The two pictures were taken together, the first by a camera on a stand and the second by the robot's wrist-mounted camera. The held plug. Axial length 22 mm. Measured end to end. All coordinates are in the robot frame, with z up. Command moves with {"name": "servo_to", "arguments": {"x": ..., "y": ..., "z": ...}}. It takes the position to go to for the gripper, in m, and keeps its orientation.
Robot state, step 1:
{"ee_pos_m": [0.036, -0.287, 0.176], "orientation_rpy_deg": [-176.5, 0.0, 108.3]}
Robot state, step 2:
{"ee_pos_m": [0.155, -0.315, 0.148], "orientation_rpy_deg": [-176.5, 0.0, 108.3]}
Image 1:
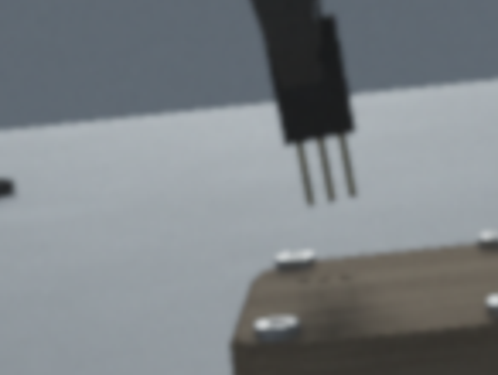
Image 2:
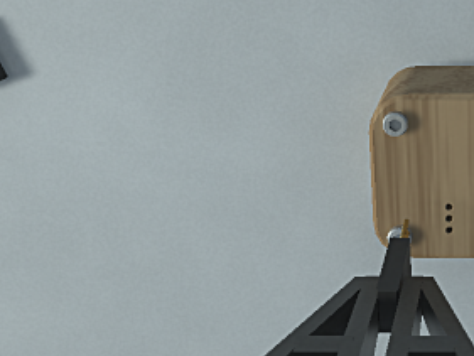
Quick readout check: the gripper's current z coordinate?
0.148
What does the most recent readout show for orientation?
[-176.5, 0.0, 108.3]
